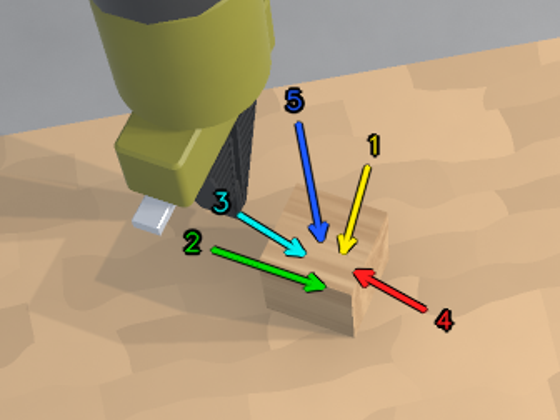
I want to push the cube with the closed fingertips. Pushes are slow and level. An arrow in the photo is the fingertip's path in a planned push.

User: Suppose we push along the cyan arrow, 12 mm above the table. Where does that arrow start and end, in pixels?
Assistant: From (239, 215) to (302, 253)

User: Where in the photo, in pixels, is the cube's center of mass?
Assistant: (325, 261)

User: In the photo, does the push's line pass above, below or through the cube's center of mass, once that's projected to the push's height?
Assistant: Through it

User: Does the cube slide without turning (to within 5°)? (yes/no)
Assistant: yes
